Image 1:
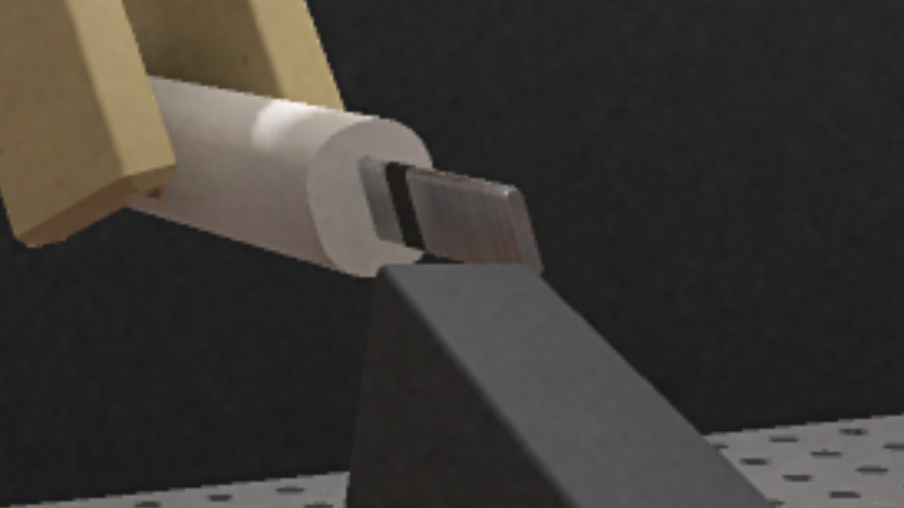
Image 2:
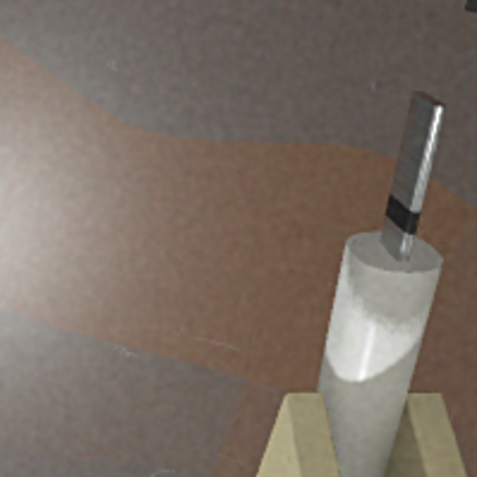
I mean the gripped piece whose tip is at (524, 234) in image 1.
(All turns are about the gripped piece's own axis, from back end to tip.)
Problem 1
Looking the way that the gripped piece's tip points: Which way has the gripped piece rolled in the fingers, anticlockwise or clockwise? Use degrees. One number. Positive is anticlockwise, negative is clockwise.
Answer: -6

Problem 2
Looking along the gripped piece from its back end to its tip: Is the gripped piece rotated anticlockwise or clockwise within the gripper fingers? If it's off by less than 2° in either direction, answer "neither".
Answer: Clockwise

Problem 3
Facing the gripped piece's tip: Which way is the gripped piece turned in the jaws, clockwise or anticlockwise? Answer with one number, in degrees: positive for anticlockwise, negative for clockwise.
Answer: +6
